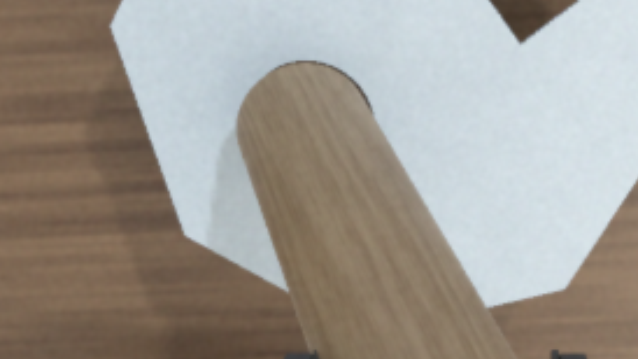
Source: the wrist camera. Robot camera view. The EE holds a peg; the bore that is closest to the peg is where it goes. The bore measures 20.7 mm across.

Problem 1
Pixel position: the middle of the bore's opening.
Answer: (309, 127)
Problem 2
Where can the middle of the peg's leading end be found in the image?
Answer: (303, 127)
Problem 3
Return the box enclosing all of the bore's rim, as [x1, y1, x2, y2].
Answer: [243, 60, 375, 192]
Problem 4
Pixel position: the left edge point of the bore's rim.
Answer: (243, 127)
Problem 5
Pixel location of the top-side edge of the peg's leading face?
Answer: (301, 63)
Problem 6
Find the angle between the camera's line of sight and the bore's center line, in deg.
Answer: 13.8°
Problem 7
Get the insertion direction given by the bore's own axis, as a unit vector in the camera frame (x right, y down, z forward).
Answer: [0.00, -0.39, 0.92]
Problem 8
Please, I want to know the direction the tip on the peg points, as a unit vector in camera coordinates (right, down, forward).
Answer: [-0.29, -0.55, 0.78]
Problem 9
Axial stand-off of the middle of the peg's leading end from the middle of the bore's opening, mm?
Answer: Can't tell exactly from nearly end-on: probably 0 to 16 mm. A side view would settle it.
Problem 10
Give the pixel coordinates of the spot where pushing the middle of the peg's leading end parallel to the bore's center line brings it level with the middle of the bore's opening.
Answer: (308, 119)
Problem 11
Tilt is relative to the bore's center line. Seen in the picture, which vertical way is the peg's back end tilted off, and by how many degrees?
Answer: Down, 11.7°
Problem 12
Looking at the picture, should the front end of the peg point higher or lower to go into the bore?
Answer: lower
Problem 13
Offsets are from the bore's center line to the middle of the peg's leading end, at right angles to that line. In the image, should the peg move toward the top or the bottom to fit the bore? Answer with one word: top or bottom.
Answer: bottom
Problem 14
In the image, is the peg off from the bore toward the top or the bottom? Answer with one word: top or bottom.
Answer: top
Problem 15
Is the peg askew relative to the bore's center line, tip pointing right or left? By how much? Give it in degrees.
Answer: Left, 17.2°
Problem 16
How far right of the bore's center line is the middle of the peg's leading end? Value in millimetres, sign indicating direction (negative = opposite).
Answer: 0
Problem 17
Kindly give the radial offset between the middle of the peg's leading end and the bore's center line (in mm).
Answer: 1 mm
